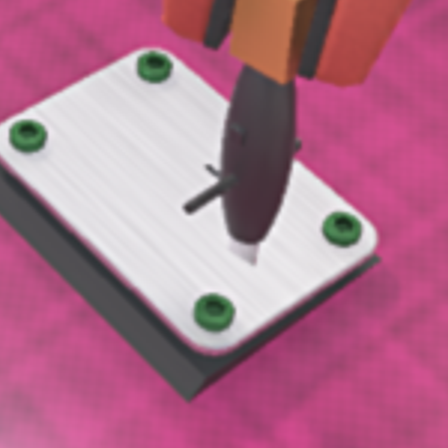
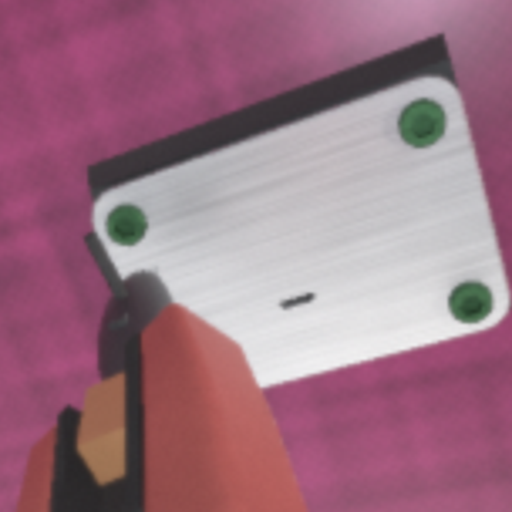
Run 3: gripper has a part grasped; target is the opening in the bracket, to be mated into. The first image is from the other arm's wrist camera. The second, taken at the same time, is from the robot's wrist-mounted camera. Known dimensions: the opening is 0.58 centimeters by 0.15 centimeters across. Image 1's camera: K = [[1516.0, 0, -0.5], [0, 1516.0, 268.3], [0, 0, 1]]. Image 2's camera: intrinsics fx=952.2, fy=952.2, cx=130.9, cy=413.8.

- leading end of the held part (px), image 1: [243, 257]
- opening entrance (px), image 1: [217, 175]
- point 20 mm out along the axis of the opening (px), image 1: [239, 85]
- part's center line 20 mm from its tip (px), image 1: [257, 151]
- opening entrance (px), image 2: [297, 301]
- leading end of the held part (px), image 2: [143, 275]
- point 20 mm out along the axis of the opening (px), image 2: [289, 363]
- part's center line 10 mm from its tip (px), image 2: [140, 303]
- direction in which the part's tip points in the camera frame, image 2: [0.04, -0.50, 0.86]
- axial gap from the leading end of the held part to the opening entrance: 7.7 mm
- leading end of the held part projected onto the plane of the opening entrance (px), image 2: [152, 255]
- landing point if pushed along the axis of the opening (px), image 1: [234, 289]

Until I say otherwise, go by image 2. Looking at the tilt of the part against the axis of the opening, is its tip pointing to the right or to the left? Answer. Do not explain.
left

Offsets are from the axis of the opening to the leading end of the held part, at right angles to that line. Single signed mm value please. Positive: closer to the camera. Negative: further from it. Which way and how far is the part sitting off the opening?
0.7

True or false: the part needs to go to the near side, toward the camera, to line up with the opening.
False

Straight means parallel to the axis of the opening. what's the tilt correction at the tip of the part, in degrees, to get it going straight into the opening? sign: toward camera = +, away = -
+3.3°

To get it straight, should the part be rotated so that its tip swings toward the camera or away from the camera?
Toward the camera

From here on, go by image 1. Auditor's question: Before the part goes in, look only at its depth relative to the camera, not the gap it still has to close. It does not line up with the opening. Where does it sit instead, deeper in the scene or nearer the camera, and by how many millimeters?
Nearer the camera, 22.1 mm
